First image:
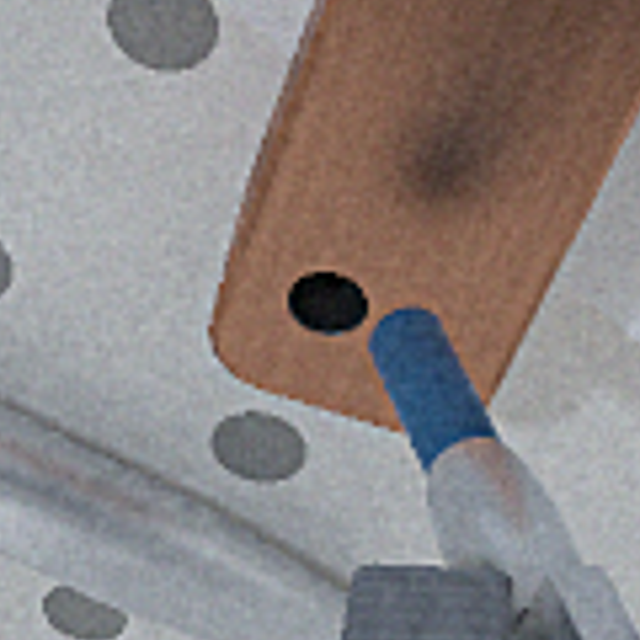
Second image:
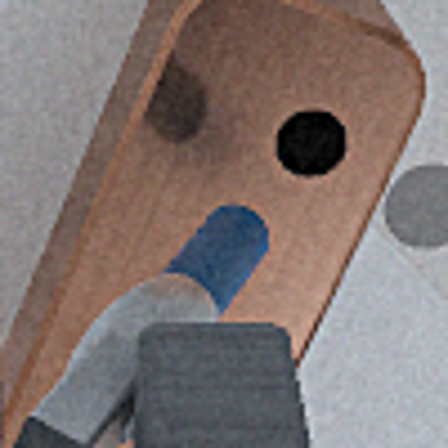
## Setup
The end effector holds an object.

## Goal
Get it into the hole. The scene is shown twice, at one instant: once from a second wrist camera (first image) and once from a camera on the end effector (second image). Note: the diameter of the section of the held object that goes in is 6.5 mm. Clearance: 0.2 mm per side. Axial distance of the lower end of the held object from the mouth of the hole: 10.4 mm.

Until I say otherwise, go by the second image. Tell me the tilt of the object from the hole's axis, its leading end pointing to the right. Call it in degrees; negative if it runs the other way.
21.3
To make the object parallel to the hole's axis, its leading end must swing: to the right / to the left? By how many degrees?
21.3° left
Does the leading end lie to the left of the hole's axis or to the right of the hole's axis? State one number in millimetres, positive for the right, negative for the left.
-9
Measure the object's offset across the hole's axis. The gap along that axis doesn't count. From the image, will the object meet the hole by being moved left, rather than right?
No
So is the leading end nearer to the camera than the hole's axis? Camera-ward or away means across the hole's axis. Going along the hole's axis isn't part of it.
No
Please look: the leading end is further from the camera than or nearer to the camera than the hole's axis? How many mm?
3 mm further
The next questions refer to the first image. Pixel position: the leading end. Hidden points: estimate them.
(404, 336)
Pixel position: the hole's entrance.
(327, 304)
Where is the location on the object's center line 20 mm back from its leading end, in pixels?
(482, 496)
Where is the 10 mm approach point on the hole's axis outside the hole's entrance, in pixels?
(312, 379)
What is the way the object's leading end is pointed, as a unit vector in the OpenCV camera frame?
[-0.38, -0.62, 0.69]
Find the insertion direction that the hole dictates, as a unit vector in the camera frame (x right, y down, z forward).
[0.00, -0.66, 0.75]
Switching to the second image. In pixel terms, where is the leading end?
(237, 234)
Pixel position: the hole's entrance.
(311, 143)
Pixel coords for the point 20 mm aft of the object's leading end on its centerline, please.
(166, 325)
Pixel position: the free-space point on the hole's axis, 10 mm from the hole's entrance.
(325, 180)
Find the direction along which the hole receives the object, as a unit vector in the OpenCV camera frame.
[-0.03, -0.21, 0.98]
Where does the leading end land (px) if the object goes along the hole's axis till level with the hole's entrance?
(228, 194)
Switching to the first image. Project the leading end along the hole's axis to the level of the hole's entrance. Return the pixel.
(416, 259)
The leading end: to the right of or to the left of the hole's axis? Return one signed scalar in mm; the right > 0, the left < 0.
7
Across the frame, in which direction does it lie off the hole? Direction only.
right
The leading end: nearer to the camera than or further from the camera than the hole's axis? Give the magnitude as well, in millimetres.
7 mm nearer
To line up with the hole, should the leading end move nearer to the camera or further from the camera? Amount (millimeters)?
7 mm further
